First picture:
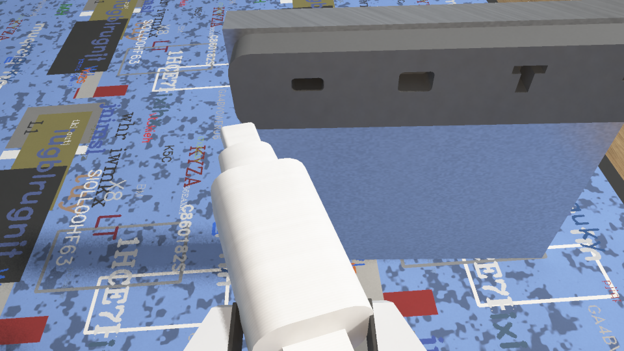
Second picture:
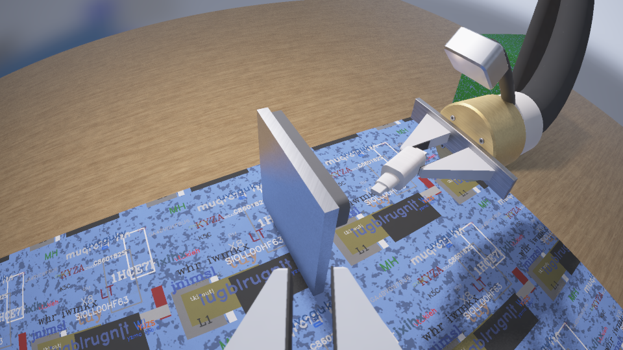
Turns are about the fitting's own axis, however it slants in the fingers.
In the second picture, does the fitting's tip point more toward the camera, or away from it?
Toward
